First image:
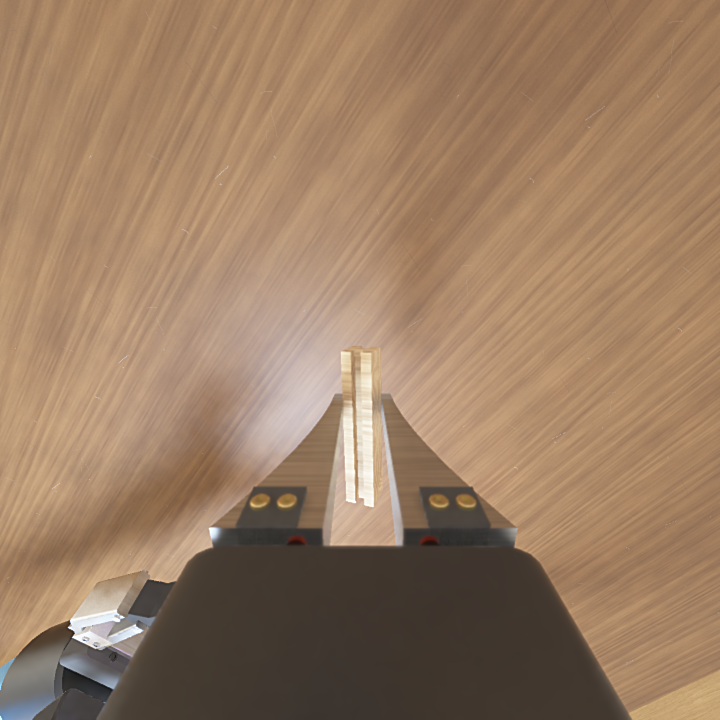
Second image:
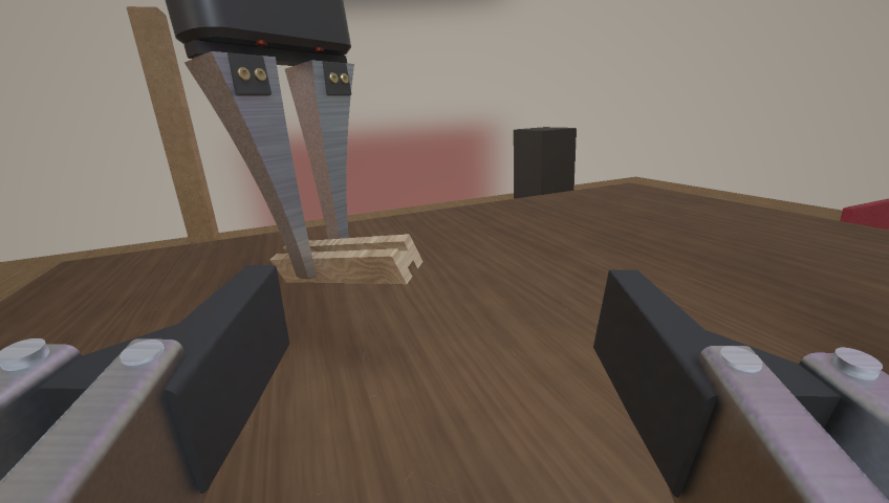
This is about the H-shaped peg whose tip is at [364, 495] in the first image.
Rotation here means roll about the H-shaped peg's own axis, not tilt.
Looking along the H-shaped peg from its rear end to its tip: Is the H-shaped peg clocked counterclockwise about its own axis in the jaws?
no
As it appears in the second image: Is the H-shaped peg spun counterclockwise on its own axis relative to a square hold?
yes
